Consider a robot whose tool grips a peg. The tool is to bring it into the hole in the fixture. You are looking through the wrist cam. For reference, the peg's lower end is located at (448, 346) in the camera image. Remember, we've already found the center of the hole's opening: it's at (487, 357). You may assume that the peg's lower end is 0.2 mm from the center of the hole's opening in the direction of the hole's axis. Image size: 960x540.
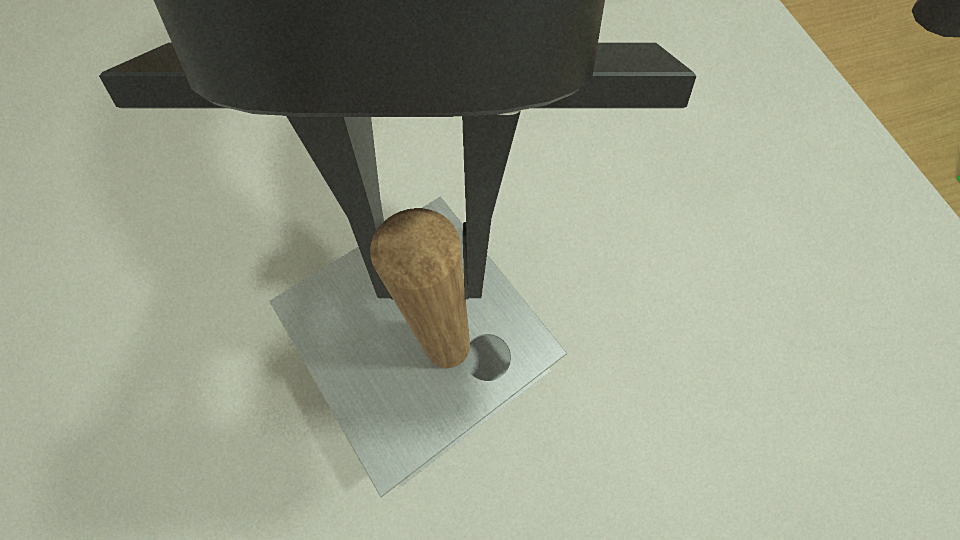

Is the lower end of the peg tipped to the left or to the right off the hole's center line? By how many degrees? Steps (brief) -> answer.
Lower end at (448, 346)
50 mm back along its center line: (436, 312)
If it were straight, that would be at (436, 312)
The difference has a component of 0.0 px to the right
At about 3.2 px/mm, that's 0.0 / 3.2 = 0.0 mm
Its upper end leans asin(0.0 / 50) = 0° that way
=> 0 degrees

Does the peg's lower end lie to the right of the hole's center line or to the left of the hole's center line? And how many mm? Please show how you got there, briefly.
Lower end at (448, 346), hole at (487, 357)
Gap along the axis ≈ 0.2 mm
Pushed straight in, it lands at (448, 346)
Its miss has a component of 39.5 px to the left
Scale that way ≈ 2.38 px/mm
Offset = 39.5 / 2.38 = 16.6 mm
=> Left, 16.6 mm

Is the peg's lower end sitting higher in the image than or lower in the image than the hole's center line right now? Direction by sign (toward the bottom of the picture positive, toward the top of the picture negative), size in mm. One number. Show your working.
Lower end at (448, 346), hole at (487, 357)
Gap along the axis ≈ 0.2 mm
Pushed straight in, it lands at (448, 346)
Its miss has a component of 10.6 px toward the top of the picture
Scale that way ≈ 2.38 px/mm
Offset = 10.6 / 2.38 = 4.5 mm
=> -4.5
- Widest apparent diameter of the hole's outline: 47 px
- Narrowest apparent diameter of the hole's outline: 47 px
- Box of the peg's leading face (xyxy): [430, 329, 465, 363]
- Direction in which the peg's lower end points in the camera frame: [0.00, 0.38, 0.93]
